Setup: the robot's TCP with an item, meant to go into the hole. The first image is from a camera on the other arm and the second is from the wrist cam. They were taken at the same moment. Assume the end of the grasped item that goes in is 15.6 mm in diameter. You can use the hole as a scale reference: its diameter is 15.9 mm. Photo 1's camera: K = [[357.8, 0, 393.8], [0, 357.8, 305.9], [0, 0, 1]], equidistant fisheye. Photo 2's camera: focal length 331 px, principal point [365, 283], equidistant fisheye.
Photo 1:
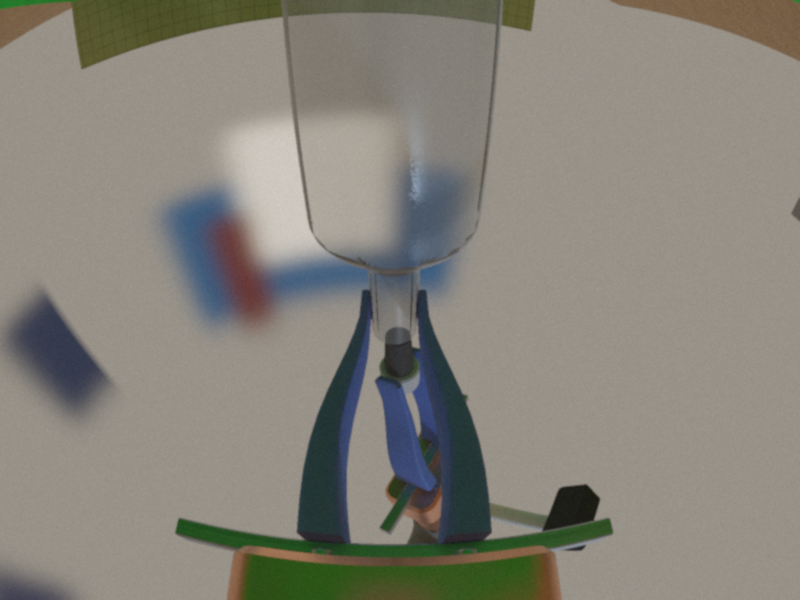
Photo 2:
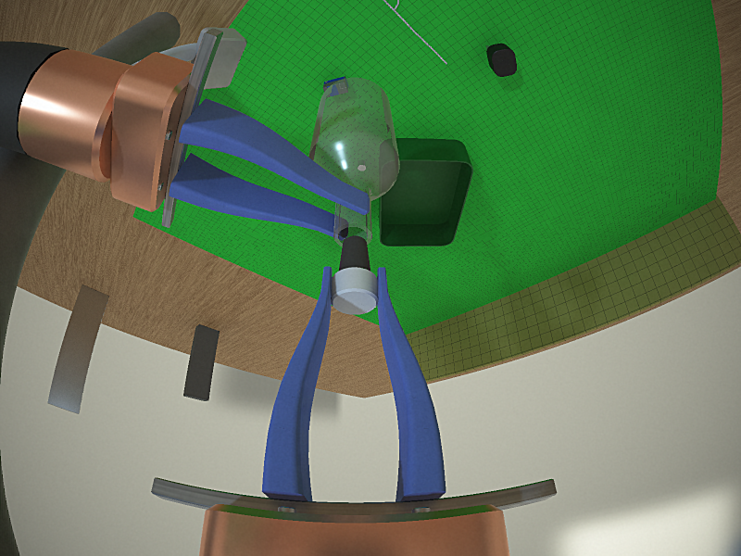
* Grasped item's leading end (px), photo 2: [354, 244]
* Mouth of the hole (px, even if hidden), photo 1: [394, 327]
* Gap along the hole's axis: 6.4 mm

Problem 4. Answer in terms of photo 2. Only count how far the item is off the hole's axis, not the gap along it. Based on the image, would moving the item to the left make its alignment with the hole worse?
No

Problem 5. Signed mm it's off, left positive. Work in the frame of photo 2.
-1.1 mm
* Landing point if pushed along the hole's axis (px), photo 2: [354, 235]
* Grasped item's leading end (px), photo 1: [398, 336]
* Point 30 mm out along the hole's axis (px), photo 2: [352, 283]
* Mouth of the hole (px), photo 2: [352, 236]
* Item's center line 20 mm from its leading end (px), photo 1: [399, 361]
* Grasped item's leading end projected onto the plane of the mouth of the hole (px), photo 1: [398, 327]
